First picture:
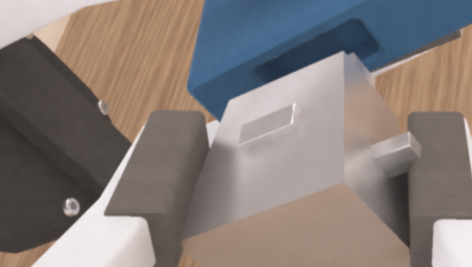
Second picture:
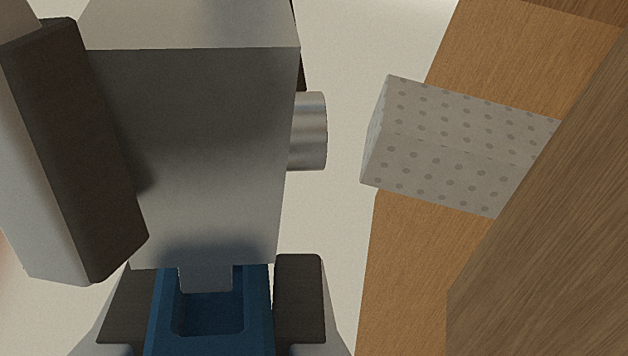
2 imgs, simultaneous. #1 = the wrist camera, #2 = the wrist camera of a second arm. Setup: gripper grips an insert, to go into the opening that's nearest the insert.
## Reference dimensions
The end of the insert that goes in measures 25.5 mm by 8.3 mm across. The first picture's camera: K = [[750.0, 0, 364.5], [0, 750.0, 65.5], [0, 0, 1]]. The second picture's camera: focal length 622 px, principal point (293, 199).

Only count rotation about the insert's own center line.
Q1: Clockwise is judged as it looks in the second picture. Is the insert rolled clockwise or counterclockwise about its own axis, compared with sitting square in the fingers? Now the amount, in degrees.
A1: Counterclockwise, 29.8°
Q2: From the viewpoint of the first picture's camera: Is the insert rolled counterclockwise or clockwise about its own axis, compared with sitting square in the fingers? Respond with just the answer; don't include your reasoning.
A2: Counterclockwise
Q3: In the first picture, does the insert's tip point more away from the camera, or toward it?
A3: Away
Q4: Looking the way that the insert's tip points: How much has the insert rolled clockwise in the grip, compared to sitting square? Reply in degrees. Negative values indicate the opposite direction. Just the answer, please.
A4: -29.8
